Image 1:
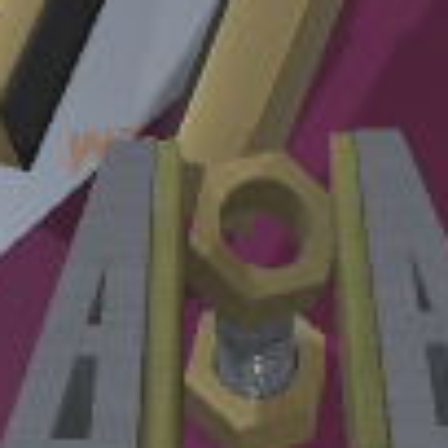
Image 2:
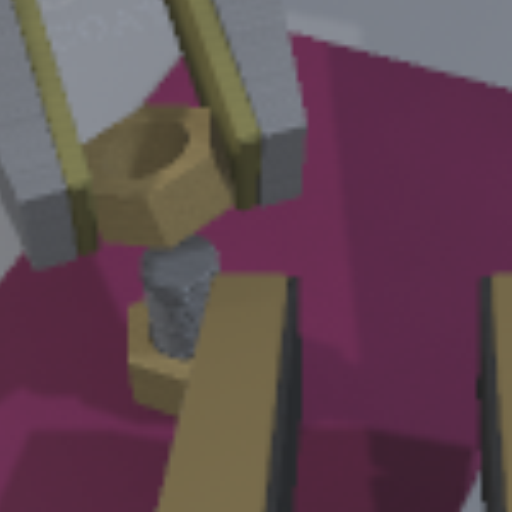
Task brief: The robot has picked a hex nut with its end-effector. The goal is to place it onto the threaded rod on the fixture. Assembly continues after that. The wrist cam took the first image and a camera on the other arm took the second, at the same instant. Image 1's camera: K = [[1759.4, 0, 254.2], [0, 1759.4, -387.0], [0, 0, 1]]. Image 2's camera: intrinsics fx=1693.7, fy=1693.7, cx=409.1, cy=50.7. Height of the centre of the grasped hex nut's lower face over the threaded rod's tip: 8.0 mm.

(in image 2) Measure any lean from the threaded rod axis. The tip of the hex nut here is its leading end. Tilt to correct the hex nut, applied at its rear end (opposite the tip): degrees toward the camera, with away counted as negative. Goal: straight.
7°
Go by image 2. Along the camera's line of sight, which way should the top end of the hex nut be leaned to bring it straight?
Toward the camera
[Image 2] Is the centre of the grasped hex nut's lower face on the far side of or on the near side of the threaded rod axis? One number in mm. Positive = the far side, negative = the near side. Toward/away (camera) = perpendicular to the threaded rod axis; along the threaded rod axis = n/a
0.1
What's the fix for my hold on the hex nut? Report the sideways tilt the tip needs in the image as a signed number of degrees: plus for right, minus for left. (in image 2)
-12°
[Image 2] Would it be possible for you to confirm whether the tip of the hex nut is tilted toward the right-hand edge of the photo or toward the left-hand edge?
It is tilted toward the right-hand edge.
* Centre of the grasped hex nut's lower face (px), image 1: (251, 254)
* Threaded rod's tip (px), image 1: (253, 301)
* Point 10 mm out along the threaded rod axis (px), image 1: (251, 241)
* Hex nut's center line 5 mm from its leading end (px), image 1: (261, 231)
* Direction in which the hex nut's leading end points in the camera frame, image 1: [-0.18, 0.68, 0.71]
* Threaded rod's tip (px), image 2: (178, 258)
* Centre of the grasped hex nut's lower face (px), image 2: (169, 201)
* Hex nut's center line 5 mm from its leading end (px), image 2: (152, 163)
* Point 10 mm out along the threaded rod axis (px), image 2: (167, 187)
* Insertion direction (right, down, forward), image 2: [0.02, 0.76, 0.64]
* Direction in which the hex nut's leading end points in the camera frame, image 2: [0.25, 0.78, 0.57]
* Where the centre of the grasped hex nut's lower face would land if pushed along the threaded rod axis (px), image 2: (178, 257)
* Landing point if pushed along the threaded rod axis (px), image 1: (253, 301)
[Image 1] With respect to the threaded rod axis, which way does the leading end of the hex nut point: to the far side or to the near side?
Far side
